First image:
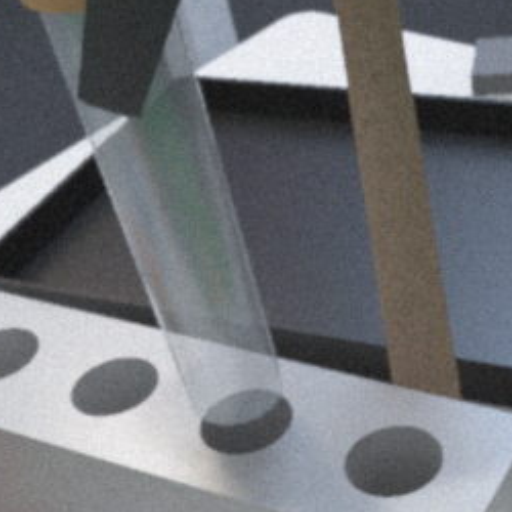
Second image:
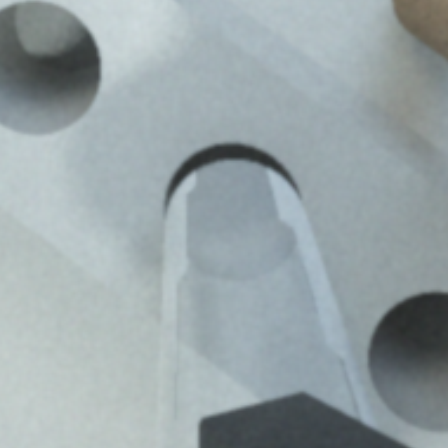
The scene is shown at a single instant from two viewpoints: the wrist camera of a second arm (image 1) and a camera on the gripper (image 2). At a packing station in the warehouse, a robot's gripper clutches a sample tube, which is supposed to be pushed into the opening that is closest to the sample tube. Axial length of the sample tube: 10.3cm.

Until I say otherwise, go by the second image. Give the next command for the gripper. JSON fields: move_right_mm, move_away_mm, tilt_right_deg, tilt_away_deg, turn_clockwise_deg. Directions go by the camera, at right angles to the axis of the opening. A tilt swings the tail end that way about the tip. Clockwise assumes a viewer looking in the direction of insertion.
{"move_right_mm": -0.1, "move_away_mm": 0.2, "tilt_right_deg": 0, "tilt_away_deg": 0, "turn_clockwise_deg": 0}
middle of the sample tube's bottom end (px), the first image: (238, 395)
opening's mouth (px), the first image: (246, 421)
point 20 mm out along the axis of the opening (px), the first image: (223, 352)
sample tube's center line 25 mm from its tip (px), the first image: (207, 303)
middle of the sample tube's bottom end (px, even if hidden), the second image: (236, 228)
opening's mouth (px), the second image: (233, 211)
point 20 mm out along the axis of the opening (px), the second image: (240, 264)
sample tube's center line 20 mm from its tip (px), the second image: (244, 286)
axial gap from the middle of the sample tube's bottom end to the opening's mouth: 7.5 mm
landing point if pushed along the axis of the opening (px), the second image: (233, 210)
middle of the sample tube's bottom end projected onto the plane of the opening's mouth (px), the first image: (246, 420)
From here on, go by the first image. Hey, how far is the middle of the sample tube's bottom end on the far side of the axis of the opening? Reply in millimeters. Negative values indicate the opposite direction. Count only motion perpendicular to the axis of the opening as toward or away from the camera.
0.2
